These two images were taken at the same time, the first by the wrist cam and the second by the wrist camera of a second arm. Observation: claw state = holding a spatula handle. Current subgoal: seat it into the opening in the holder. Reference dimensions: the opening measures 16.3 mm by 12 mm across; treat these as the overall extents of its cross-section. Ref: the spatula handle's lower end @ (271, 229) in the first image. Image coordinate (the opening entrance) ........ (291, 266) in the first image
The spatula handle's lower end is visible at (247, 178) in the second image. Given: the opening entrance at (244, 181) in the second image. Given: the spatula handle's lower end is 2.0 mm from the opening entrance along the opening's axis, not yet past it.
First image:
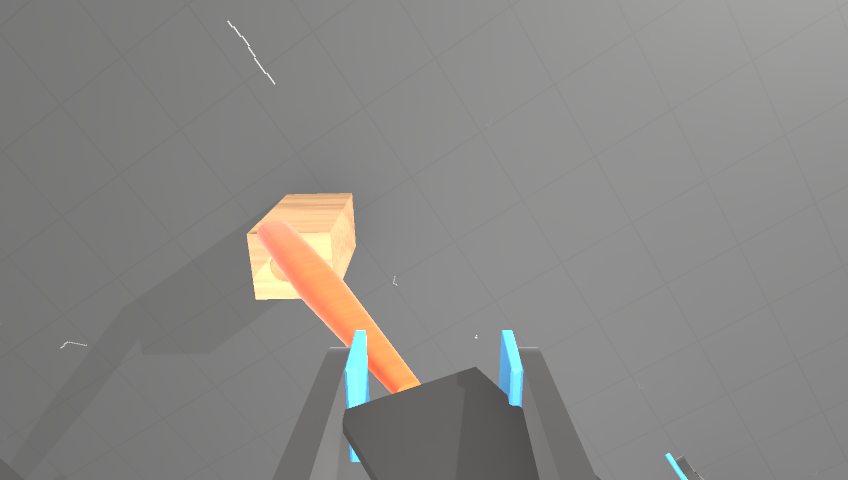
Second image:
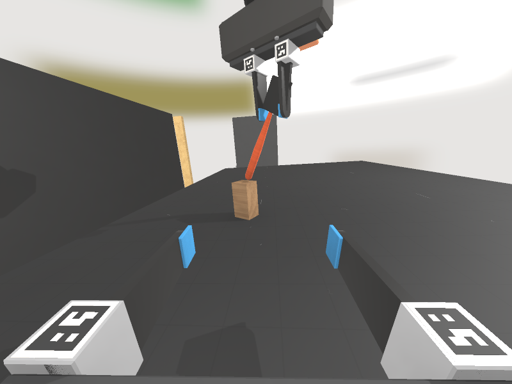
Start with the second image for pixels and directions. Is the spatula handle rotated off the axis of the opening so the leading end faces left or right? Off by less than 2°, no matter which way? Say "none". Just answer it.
Left

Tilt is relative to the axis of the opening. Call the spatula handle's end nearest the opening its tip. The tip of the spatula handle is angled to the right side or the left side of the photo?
It is angled to the left side.

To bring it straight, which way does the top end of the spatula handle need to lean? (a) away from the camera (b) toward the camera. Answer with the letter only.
a

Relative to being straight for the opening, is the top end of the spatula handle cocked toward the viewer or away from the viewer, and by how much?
Toward the viewer, 22°

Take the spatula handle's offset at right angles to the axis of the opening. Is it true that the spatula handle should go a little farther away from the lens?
No

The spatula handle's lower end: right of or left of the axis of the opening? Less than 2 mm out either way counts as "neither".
Right

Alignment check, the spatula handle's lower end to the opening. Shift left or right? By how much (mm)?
Left, 6 mm
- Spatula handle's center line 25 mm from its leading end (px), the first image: (291, 252)
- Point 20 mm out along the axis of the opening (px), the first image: (277, 289)
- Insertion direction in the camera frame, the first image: [0.01, -0.33, 0.94]
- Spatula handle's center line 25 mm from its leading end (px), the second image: (252, 165)
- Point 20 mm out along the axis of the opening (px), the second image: (243, 169)
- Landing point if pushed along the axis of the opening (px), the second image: (247, 179)
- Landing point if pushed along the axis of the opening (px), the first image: (273, 227)
